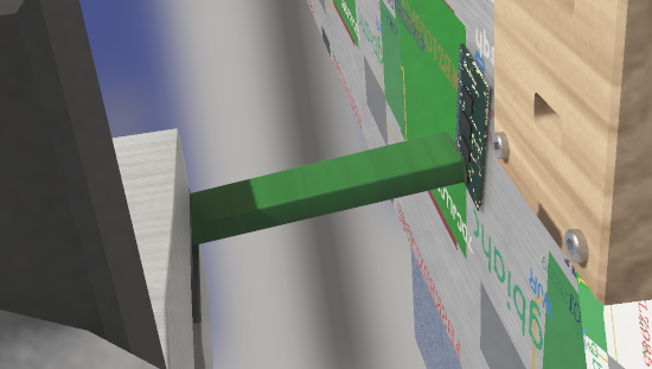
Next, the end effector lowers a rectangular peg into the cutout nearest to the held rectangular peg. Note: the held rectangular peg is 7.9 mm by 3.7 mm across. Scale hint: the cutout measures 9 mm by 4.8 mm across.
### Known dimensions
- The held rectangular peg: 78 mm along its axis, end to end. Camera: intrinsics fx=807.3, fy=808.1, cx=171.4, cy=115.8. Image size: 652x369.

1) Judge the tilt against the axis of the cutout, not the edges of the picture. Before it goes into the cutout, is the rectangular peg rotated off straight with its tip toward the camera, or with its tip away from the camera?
It's rotated with its tip toward the camera.
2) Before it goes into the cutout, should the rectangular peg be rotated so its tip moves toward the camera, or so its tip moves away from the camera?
It should be rotated so its tip moves away from the camera.
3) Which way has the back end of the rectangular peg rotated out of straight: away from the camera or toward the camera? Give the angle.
Away from the camera, 4°
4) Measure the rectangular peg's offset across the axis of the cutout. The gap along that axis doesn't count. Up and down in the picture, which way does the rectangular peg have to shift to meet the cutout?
Up
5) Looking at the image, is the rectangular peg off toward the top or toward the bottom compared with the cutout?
It's off toward the bottom of the image.
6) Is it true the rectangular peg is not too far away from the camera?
Yes
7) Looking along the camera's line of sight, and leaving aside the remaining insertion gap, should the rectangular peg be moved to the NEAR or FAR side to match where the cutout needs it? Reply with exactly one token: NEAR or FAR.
FAR
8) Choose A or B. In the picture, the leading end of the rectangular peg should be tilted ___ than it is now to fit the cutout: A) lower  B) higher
A
